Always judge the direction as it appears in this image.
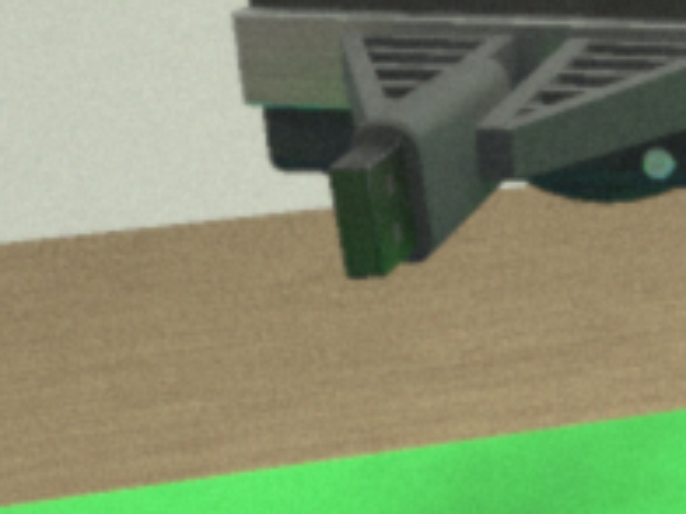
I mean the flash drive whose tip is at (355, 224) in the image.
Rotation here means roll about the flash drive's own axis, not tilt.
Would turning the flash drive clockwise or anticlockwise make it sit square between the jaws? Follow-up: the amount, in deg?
Clockwise, 4 degrees
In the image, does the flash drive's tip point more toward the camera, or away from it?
Toward
